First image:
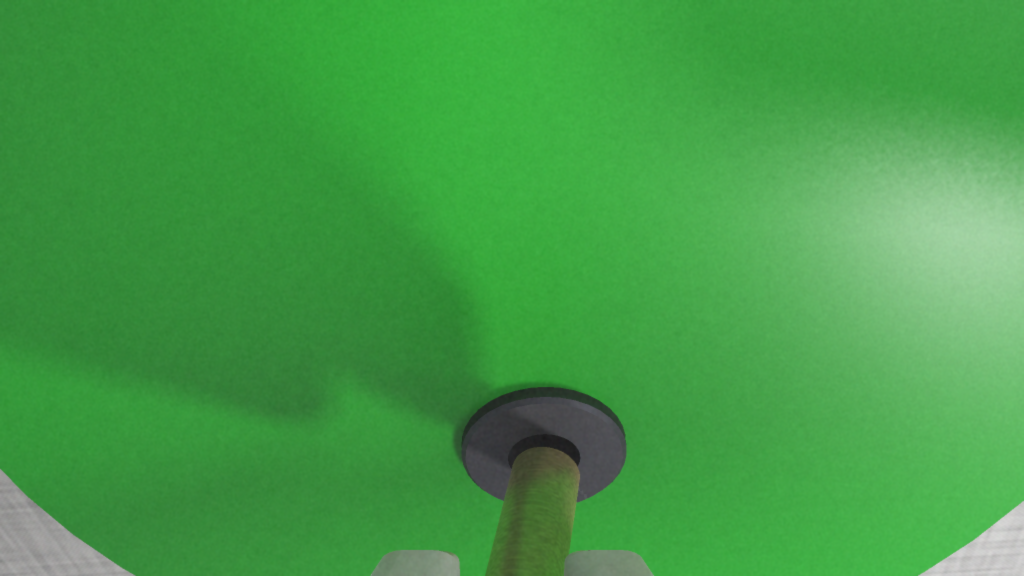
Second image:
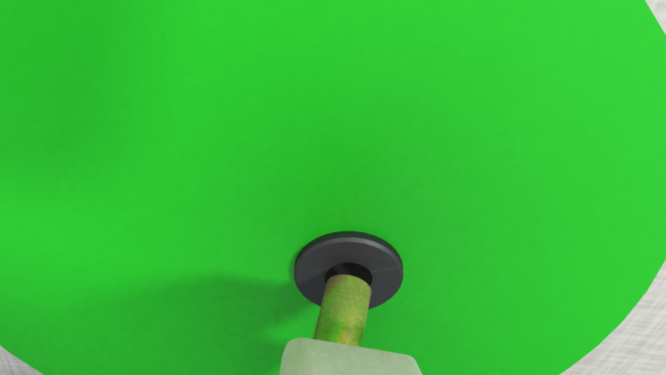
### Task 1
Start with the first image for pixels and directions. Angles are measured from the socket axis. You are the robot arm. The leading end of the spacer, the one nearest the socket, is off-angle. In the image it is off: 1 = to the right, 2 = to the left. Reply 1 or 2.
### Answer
1

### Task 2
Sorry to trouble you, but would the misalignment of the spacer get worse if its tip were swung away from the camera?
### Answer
Yes

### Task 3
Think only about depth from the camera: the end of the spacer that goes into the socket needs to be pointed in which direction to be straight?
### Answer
Toward the camera
